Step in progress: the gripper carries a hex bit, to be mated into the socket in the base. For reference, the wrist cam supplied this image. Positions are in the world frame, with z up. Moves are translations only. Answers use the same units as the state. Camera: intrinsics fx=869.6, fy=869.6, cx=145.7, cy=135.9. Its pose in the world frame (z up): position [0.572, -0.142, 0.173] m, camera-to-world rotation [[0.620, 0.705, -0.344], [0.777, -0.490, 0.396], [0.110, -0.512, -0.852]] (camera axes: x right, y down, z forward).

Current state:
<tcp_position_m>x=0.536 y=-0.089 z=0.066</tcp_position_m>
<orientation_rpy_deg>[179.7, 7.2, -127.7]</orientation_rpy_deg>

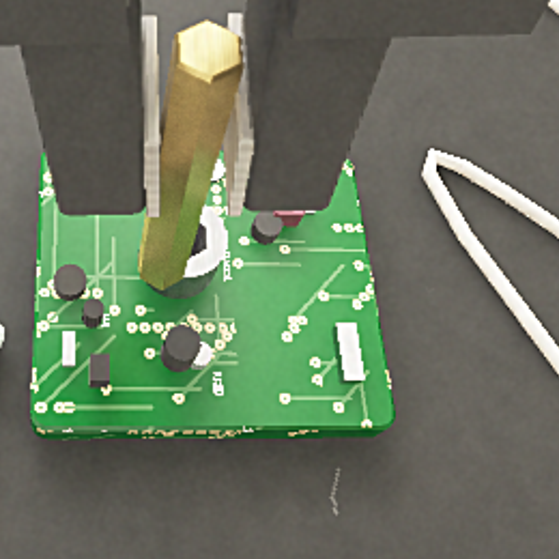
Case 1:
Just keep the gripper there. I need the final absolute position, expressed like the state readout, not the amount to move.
x=0.536 y=-0.089 z=0.066

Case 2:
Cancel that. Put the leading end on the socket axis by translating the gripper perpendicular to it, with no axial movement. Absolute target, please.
x=0.533 y=-0.079 z=0.066
